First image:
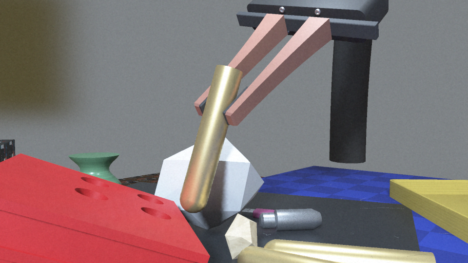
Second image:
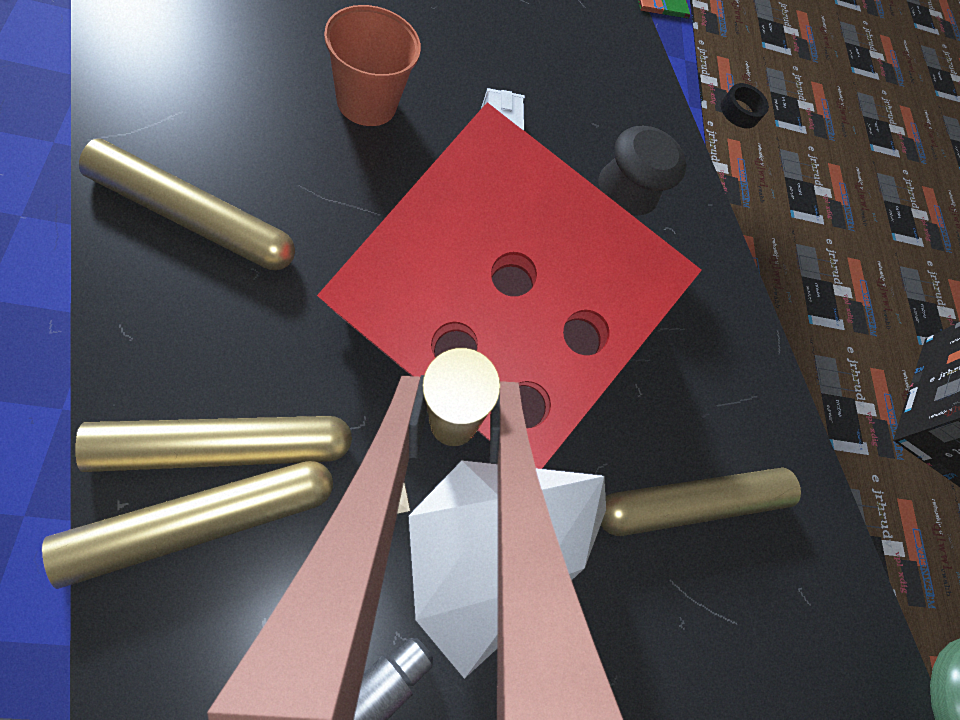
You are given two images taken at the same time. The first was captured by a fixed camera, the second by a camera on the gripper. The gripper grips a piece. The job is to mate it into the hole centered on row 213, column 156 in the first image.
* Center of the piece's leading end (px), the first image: [190, 212]
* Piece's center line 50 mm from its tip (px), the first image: [209, 143]
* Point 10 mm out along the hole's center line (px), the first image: [161, 198]
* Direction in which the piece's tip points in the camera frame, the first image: [-0.27, 0.96, -0.02]
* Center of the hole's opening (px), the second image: [454, 344]
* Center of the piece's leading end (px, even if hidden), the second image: [453, 423]
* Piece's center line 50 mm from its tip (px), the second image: [456, 409]
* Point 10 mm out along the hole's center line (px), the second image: [453, 341]
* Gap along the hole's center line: 3 mm
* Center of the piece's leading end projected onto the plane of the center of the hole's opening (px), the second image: [453, 424]
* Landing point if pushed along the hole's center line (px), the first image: [188, 216]

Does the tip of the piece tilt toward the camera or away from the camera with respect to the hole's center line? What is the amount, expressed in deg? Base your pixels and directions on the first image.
Away, 1°

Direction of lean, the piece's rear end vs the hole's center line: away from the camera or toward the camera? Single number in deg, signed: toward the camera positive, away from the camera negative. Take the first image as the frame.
1

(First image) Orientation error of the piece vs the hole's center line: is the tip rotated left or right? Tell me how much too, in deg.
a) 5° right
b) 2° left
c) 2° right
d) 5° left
a

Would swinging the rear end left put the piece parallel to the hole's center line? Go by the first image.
No

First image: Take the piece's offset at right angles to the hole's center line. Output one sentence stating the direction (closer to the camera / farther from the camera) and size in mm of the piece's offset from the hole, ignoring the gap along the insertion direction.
The piece is 27 mm farther from the camera.

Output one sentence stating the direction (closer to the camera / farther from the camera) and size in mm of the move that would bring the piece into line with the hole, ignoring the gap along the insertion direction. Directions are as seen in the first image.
Move it 27 mm closer to the camera.

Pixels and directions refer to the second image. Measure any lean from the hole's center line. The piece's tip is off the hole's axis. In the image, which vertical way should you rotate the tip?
Up

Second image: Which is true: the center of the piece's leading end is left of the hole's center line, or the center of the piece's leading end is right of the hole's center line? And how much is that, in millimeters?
0 mm

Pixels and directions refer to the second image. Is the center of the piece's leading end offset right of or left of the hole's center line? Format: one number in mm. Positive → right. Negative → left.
0
